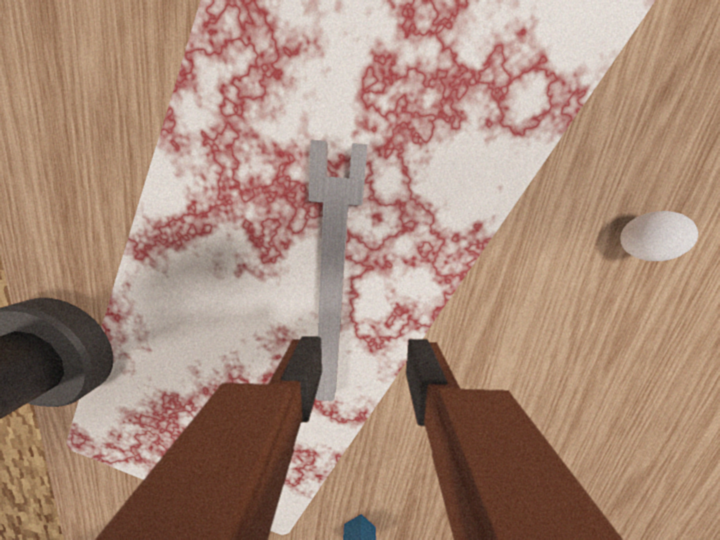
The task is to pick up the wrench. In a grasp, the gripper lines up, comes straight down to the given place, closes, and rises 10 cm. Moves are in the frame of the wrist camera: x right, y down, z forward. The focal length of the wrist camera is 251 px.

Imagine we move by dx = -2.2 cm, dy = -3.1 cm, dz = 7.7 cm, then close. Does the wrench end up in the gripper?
Yes.
